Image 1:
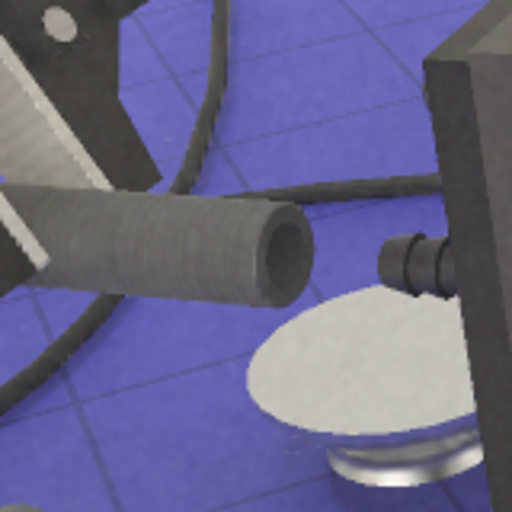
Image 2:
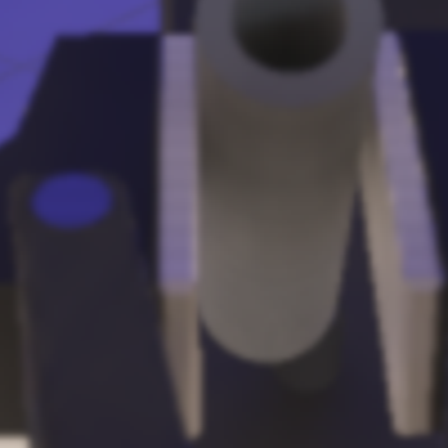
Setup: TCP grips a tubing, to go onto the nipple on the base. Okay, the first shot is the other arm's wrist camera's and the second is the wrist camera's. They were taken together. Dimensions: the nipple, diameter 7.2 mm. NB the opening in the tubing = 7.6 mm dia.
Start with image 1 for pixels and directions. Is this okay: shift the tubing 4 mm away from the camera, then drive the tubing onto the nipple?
No. Swing the tubing's rear end 3.4° towards the camera, pivoting on its leading end. Then make that move, and guide it straight on.
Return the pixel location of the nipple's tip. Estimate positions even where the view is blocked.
[389, 262]
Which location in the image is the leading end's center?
[286, 255]
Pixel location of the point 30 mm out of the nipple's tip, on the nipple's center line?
[159, 241]
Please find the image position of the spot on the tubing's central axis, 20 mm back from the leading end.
[138, 244]
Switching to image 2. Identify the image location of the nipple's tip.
[306, 306]
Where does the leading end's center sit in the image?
[266, 290]
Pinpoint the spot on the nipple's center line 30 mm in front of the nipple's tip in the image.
[307, 191]
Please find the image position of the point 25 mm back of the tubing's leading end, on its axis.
[276, 174]
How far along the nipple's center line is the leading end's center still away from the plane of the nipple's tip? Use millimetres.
11 mm
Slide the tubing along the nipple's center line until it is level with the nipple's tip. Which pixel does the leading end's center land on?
[268, 327]
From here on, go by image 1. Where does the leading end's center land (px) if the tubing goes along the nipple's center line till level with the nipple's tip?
[372, 263]
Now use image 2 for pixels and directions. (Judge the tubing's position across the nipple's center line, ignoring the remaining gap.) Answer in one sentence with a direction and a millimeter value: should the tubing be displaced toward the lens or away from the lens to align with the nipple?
It should be displaced 2 mm away from the lens.
